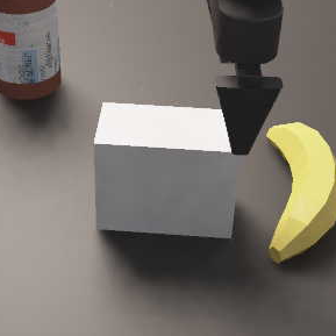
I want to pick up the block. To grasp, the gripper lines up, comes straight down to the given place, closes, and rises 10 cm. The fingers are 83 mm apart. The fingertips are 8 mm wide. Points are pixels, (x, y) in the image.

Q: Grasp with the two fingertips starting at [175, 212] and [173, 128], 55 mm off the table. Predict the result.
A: A finger hits the block on the way in.
